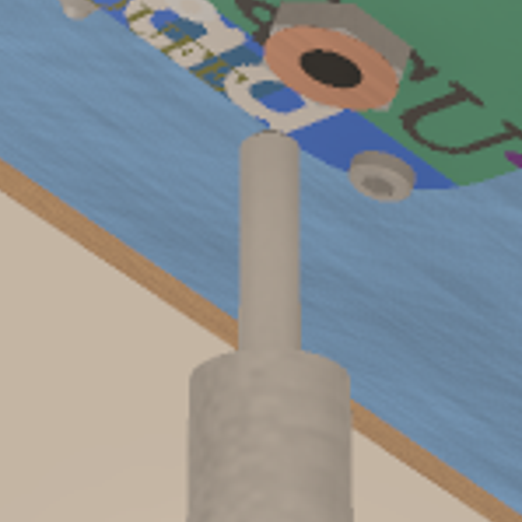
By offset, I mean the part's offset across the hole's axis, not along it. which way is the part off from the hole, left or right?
left
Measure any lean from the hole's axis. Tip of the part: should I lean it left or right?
Right.
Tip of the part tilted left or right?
Left
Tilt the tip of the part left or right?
Right
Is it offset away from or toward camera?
Away
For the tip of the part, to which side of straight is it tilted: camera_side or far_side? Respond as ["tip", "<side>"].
["tip", "far_side"]
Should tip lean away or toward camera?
toward
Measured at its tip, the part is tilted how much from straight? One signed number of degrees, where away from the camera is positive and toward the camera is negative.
+3°
